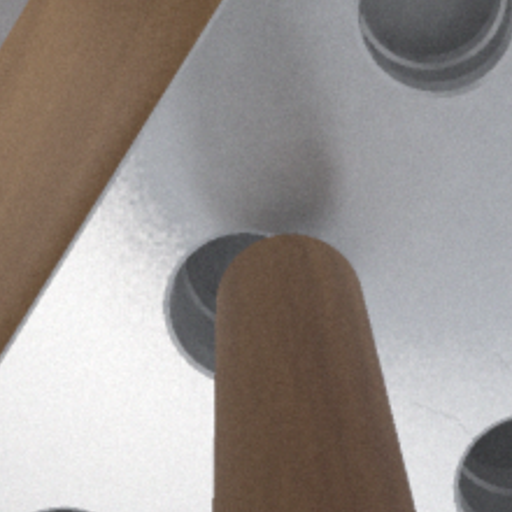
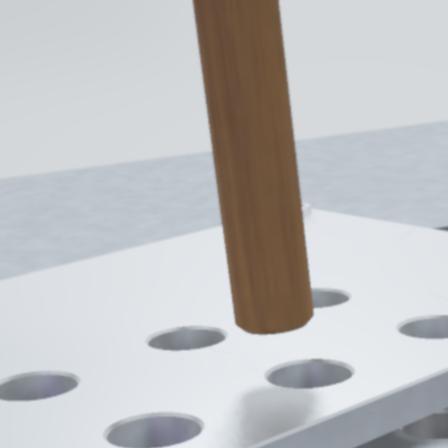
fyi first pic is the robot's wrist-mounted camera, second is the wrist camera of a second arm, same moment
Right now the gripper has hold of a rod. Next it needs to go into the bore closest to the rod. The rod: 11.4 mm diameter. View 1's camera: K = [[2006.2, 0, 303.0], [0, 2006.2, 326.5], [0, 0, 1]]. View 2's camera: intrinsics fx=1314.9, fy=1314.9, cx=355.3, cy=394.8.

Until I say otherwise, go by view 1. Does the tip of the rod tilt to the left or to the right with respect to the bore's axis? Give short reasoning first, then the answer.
Tip at [289, 301]
30 mm back along its center line: [303, 430]
If it were straight, that would be at [274, 419]
The difference has a component of 29.5 px to the right
At about 15.83 px/mm, that's 29.5 / 15.83 = 1.9 mm
Its tail end leans asin(1.9 / 30) = 4° that way, so its tip points to the left
Answer: left
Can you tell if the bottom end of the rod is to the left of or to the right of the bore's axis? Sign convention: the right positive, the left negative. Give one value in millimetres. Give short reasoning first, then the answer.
Tip at [289, 301], bore at [244, 308]
Gap along the axis ≈ 7.9 mm
Pushed straight in, it lands at [292, 277]
Its miss has a component of 48.4 px to the right
Scale that way ≈ 12.26 px/mm
Offset = 48.4 / 12.26 = 3.9 mm
Answer: 3.9
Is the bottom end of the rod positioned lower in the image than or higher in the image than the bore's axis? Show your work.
Tip at [289, 301], bore at [244, 308]
Gap along the axis ≈ 7.9 mm
Pushed straight in, it lands at [292, 277]
Its miss has a component of 31.3 px toward the top of the picture
Scale that way ≈ 11.9 px/mm
Offset = 31.3 / 11.9 = 2.6 mm
Answer: higher
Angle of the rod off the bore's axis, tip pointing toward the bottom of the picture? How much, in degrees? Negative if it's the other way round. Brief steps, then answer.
Tip at [289, 301]
30 mm back along its center line: [303, 430]
If it were straight, that would be at [274, 419]
The difference has a component of 10.5 px toward the bottom of the picture
At about 15.09 px/mm, that's 10.5 / 15.09 = 0.7 mm
Its tail end leans asin(0.7 / 30) = 1° that way, so its tip points toward the top of the picture
Answer: -1
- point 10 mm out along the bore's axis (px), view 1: [237, 341]
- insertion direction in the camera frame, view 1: [0.03, -0.26, 0.97]
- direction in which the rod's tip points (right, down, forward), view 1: [-0.04, -0.28, 0.96]
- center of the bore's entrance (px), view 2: [309, 373]
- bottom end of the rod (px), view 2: [275, 326]
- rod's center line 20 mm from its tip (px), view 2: [258, 186]
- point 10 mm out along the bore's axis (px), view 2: [305, 307]
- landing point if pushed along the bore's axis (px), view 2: [278, 378]
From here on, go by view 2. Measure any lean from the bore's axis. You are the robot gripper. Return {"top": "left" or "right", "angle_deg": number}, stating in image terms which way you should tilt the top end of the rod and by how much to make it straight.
{"top": "right", "angle_deg": 3}
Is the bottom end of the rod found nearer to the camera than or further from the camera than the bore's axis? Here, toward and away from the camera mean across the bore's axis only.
nearer
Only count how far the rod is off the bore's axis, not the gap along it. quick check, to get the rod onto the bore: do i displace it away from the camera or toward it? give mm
away from the camera, 1.5 mm
